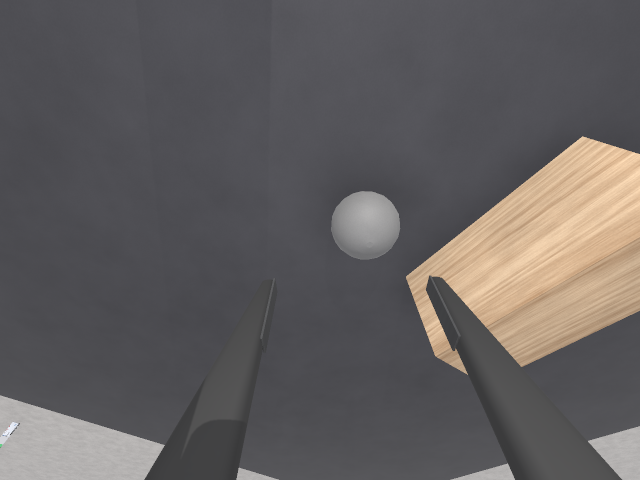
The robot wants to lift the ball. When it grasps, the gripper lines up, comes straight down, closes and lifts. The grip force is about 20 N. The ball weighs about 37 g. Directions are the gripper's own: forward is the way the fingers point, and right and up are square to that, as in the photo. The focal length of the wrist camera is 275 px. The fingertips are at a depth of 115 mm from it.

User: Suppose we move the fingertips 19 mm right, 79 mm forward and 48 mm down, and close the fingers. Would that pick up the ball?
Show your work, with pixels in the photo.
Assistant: Open fingertips: [324, 259] and [408, 257]
Their height above the table: 32 mm
Way in: clear.
The fingers overlap it by 6 mm from their tips.
They meet a corner or a slope.
That's too steep for friction to hold.
Answer: No

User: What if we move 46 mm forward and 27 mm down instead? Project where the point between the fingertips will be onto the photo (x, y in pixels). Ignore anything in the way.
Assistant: [343, 264]

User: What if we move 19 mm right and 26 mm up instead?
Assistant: [405, 228]

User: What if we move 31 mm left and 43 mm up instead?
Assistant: [261, 190]

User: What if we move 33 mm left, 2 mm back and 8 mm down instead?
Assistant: [274, 302]
